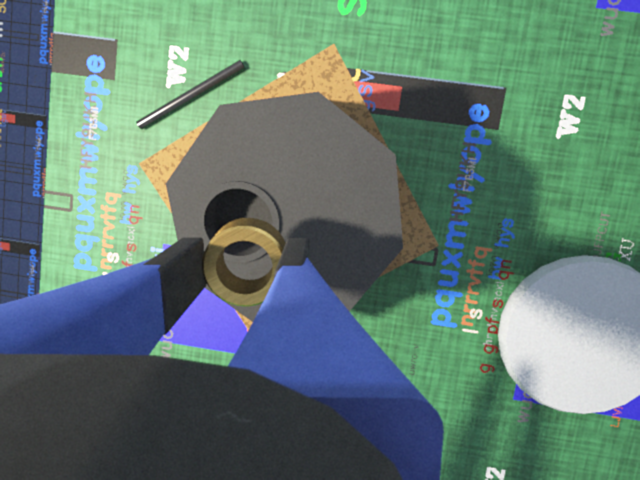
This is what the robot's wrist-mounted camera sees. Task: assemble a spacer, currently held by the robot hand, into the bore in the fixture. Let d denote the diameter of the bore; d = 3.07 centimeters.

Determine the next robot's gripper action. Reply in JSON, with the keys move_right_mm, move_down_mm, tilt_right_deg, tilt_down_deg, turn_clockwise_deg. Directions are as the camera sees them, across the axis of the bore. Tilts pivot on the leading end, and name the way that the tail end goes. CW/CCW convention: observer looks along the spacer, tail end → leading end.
{"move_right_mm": -9.4, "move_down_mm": -7.6, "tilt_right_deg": -3, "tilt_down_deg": -1, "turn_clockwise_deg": 0}
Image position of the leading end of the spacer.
[249, 255]
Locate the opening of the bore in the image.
[238, 222]
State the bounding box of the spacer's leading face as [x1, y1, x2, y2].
[210, 217, 287, 291]
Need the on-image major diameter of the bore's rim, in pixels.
70
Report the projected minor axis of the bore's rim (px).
66
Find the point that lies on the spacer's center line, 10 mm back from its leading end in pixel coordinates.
[246, 263]
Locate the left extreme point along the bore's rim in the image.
[203, 222]
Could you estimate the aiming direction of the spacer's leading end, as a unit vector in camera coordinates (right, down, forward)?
[-0.05, -0.24, 0.97]
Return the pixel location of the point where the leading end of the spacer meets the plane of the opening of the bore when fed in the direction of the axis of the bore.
[259, 239]
